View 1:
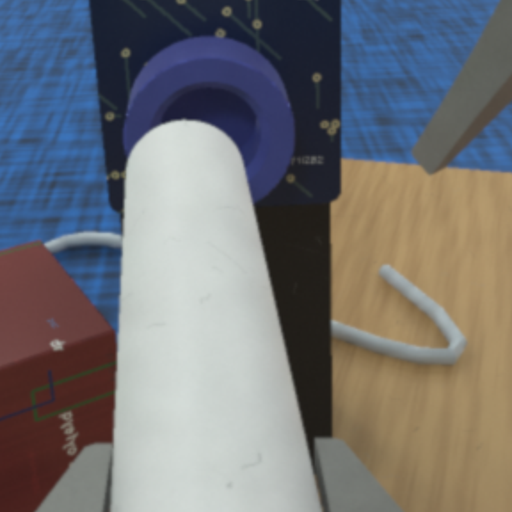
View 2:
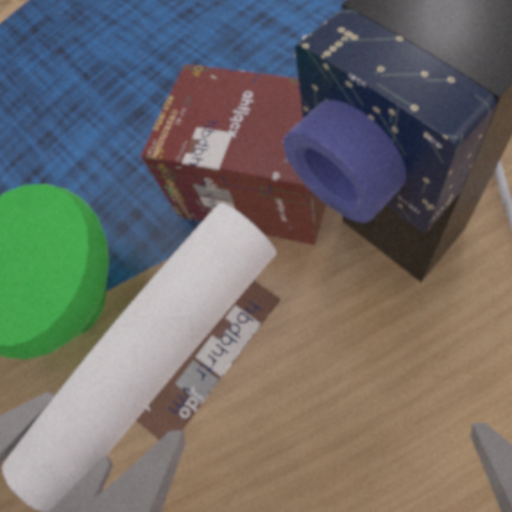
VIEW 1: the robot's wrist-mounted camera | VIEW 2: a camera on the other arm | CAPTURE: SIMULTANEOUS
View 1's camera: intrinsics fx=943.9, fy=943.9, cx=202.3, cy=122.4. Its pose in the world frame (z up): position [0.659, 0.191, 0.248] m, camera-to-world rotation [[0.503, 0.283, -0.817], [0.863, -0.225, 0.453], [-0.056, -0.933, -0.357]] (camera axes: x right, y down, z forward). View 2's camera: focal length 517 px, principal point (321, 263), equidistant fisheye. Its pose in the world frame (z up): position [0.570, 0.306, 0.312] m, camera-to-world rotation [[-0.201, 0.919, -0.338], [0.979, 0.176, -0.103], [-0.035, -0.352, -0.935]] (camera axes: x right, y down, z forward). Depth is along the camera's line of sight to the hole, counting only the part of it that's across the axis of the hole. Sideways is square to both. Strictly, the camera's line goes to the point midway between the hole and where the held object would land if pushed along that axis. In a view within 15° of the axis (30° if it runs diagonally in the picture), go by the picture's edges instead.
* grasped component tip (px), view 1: (185, 175)
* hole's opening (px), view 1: (209, 139)
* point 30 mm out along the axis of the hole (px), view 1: (212, 197)
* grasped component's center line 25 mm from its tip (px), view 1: (190, 240)
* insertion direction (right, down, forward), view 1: [-0.01, -0.36, 0.93]
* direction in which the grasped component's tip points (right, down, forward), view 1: [-0.06, -0.38, 0.92]
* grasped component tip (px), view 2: (247, 229)
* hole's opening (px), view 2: (326, 179)
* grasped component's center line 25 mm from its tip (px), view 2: (190, 293)
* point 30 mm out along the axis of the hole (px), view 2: (260, 246)
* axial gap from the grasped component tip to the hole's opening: 29.8 mm
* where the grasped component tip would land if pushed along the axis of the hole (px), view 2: (314, 162)
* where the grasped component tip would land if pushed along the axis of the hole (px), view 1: (186, 119)
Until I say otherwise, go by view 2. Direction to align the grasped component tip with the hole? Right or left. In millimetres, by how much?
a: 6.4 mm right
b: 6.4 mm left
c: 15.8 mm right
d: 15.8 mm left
a
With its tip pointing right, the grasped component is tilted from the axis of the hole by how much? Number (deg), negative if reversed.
-3
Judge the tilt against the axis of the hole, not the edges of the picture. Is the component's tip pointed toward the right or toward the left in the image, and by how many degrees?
Toward the left, 3°
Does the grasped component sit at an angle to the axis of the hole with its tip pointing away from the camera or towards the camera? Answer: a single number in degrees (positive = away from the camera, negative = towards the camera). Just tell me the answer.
0
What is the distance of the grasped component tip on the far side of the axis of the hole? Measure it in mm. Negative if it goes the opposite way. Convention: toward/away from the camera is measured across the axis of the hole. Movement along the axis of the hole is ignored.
-2.7
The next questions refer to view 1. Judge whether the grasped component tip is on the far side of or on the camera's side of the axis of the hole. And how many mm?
camera's side, 4.7 mm
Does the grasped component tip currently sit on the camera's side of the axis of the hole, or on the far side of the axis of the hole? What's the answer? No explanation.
camera's side
